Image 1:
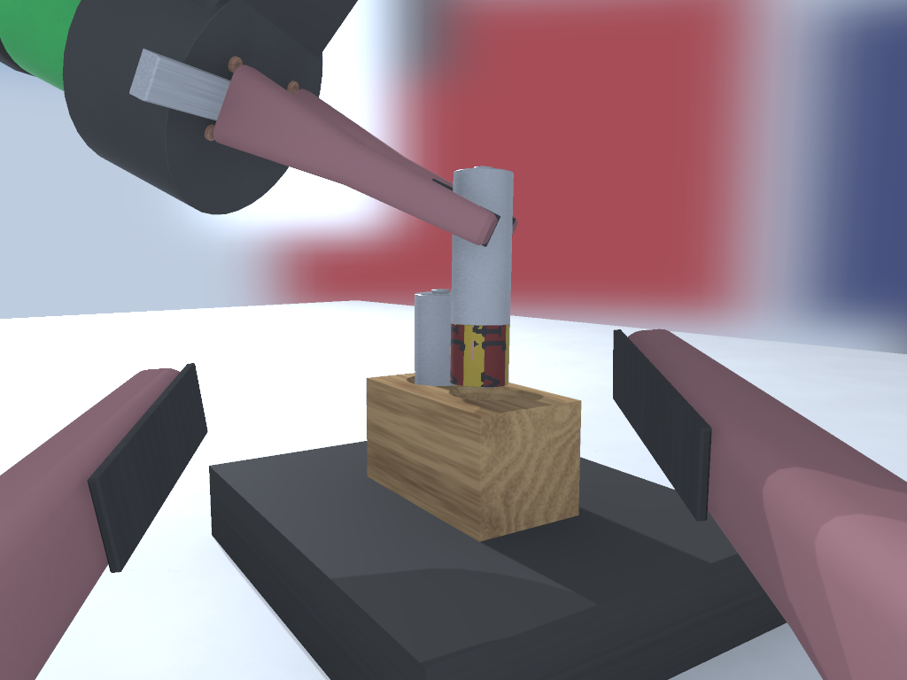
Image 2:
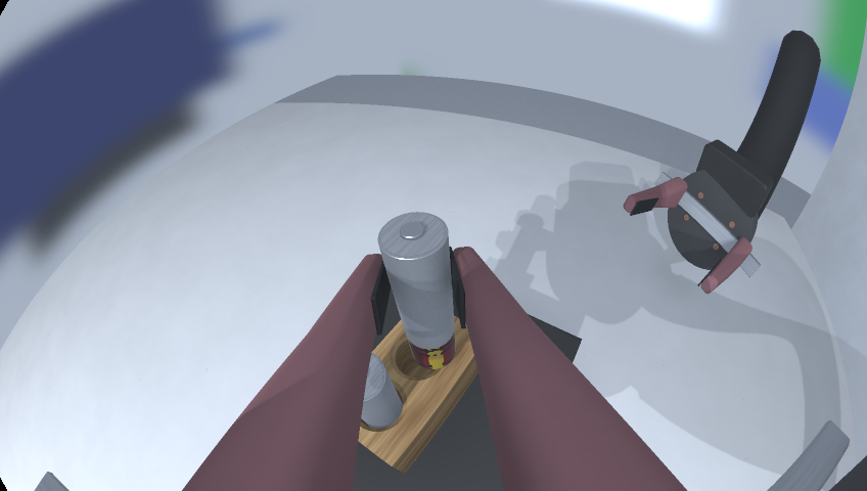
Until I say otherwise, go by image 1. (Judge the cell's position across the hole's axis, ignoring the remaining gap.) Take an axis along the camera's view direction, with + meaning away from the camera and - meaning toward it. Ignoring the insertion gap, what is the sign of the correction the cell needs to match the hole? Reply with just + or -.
+

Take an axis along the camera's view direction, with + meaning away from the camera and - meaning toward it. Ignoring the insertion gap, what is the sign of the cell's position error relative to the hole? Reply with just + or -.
-

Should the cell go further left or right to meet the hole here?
right

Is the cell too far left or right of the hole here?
left

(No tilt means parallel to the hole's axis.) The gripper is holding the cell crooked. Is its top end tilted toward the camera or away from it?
away

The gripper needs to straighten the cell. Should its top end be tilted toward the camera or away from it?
toward

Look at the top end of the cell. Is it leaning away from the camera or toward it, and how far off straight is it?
Away from the camera, 2 degrees
